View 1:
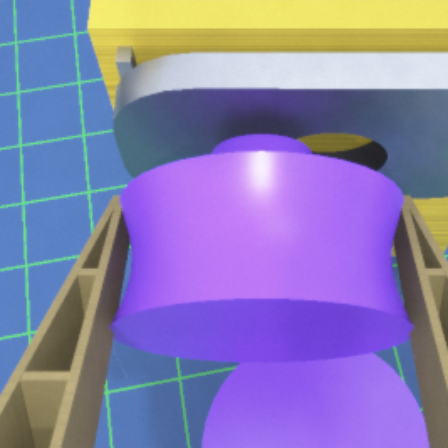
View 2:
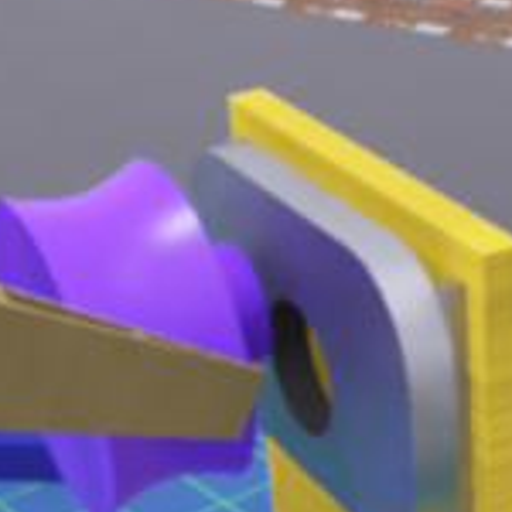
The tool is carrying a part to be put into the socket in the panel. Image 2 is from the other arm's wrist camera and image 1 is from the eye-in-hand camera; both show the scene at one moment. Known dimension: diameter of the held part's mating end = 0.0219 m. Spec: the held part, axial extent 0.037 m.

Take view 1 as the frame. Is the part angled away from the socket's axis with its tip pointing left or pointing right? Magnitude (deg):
0°

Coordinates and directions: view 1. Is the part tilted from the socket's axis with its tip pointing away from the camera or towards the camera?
towards

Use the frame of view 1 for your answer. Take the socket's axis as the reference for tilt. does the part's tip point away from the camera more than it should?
no

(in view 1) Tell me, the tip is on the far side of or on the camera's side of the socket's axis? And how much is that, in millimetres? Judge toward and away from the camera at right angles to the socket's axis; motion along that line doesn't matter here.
camera's side, 8.2 mm

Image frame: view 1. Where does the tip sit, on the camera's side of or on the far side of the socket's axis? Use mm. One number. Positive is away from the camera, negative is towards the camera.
-8.2
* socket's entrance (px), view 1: [330, 159]
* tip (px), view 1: [261, 155]
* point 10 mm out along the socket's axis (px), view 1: [332, 201]
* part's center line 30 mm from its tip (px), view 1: [261, 297]
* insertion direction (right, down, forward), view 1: [0.00, -0.86, 0.51]
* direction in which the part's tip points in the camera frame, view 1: [0.00, -0.88, 0.47]
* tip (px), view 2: [245, 302]
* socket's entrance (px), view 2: [298, 367]
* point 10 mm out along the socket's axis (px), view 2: [246, 382]
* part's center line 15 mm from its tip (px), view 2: [167, 326]
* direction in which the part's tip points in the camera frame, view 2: [0.87, -0.34, 0.35]
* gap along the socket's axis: 2.7 mm
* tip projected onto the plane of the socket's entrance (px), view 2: [258, 298]
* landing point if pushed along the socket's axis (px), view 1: [261, 143]

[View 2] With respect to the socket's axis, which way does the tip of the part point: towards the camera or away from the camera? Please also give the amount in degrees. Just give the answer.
towards, 1°

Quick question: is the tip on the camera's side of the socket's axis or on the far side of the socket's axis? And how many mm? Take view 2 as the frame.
far side, 10.0 mm
